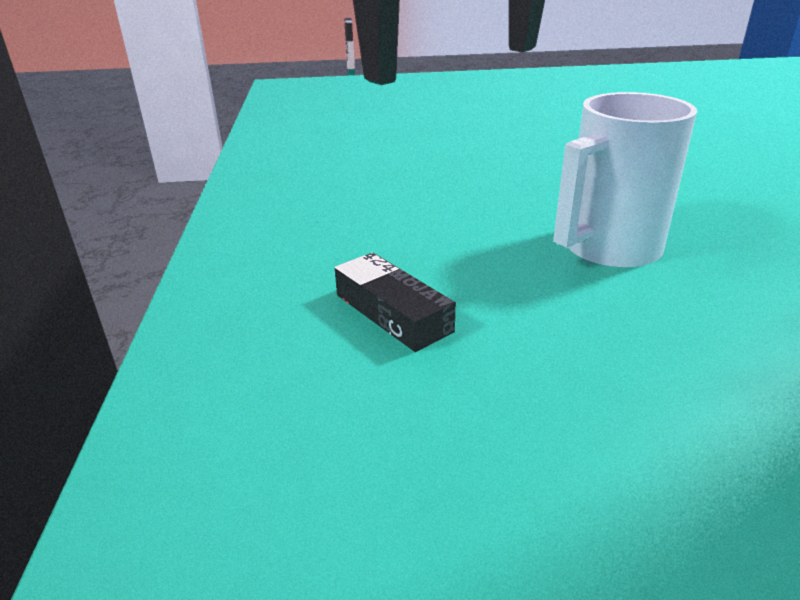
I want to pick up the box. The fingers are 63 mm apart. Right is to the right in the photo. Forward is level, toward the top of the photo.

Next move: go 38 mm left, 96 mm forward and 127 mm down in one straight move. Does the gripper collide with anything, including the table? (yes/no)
no
